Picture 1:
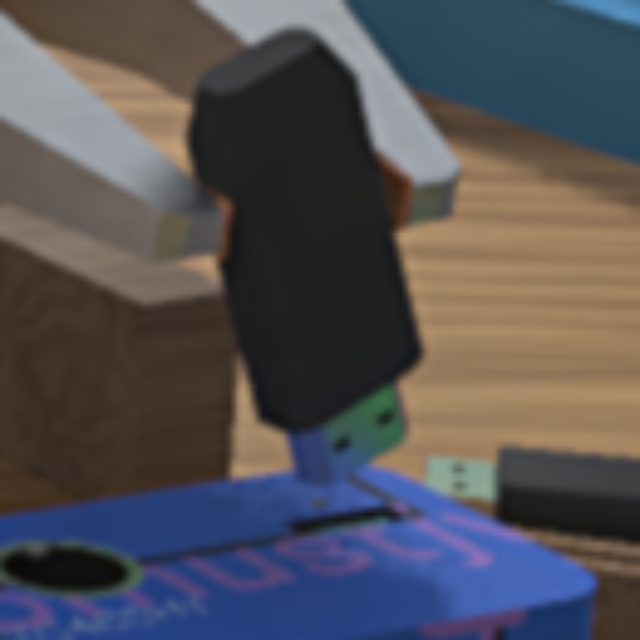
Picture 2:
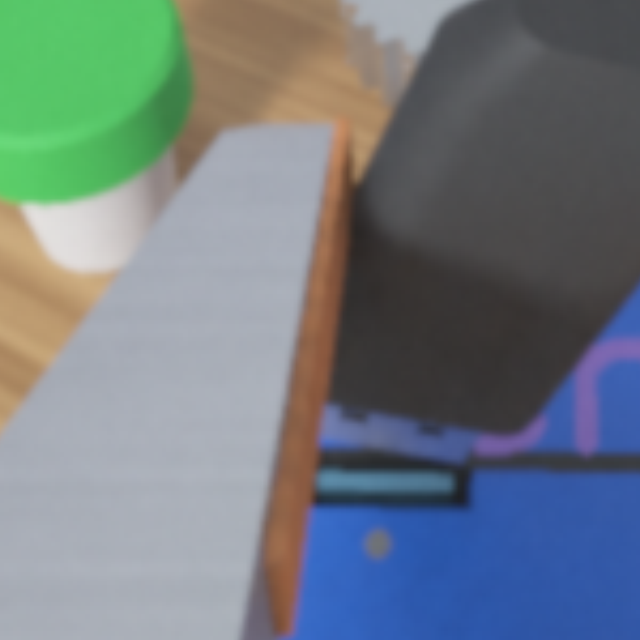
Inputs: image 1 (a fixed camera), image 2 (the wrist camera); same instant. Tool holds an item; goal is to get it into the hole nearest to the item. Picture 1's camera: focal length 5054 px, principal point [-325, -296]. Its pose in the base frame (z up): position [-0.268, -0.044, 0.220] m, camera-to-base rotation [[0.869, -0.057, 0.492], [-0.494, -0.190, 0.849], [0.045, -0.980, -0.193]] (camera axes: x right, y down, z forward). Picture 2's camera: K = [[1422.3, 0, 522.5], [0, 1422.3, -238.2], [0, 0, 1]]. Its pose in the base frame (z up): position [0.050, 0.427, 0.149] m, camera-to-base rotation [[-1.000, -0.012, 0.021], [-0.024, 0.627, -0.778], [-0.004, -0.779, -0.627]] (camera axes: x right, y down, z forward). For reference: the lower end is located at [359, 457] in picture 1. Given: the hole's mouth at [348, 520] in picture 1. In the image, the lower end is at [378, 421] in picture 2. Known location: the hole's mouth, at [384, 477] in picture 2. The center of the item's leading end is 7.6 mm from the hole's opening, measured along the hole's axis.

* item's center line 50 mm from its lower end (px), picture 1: [259, 61]
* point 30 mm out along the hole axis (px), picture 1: [367, 258]
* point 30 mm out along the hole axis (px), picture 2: [356, 276]
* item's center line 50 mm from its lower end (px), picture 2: [627, 29]
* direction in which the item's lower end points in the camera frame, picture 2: [-0.35, 0.73, 0.58]
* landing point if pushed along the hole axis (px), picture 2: [384, 465]
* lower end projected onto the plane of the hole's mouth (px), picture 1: [354, 523]

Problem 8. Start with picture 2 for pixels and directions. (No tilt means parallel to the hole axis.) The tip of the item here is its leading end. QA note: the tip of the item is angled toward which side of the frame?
Left

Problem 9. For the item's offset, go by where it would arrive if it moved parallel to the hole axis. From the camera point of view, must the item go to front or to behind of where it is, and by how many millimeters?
To front, 1 mm

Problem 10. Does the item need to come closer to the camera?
Yes.

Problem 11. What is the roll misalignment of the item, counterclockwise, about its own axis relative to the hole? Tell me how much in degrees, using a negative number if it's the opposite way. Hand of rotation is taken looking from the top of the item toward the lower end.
1

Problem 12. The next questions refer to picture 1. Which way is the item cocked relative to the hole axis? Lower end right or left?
right

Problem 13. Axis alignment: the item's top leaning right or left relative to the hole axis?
left
